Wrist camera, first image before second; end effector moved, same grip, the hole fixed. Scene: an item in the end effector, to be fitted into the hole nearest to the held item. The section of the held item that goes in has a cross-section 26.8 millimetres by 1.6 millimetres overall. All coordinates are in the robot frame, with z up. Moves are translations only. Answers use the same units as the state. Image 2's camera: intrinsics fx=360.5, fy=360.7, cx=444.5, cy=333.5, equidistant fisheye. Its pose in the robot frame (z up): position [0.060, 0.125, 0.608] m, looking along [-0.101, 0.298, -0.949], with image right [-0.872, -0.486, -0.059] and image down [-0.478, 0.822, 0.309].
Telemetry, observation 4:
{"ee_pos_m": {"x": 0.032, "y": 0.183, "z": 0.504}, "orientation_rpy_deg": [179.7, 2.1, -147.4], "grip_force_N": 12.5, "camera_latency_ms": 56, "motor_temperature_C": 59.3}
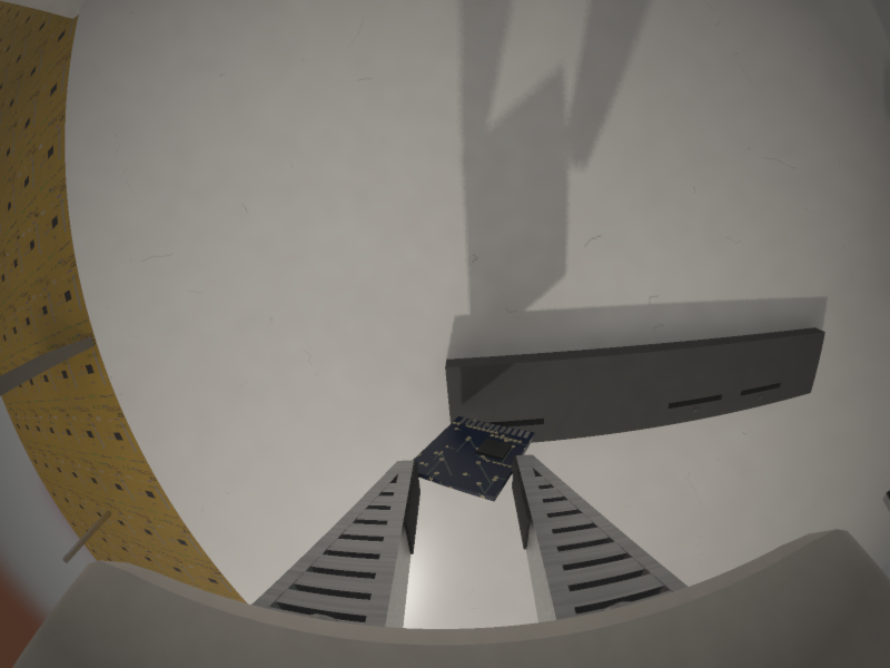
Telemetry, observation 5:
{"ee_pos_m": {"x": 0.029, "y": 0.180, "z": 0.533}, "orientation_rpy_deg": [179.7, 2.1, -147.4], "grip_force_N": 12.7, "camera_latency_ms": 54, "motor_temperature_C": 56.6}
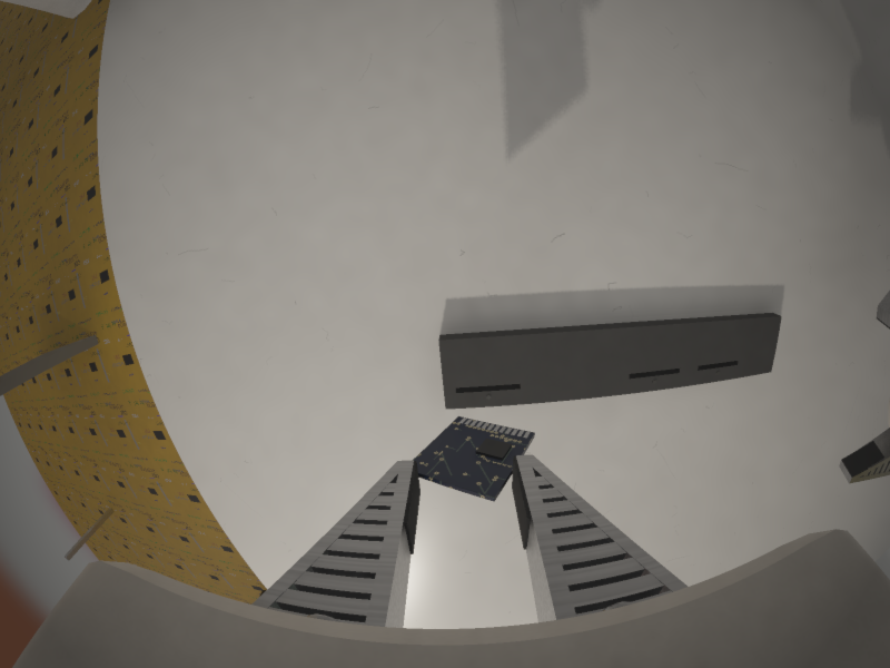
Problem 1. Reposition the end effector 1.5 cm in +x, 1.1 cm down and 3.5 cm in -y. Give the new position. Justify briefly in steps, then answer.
Now at {"x": 0.029, "y": 0.180, "z": 0.533}
Move by {"x": 0.015, "y": -0.035, "z": -0.011}
x: 0.029 + 0.015 = 0.044
y: 0.180 - 0.035 = 0.145
z: 0.533 - 0.011 = 0.522
Answer: {"x": 0.044, "y": 0.145, "z": 0.522}

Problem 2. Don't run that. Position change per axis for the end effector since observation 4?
{"x": -0.003, "y": -0.003, "z": 0.029}

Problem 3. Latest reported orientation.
[179.7, 2.1, -147.4]

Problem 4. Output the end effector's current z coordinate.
0.533 m
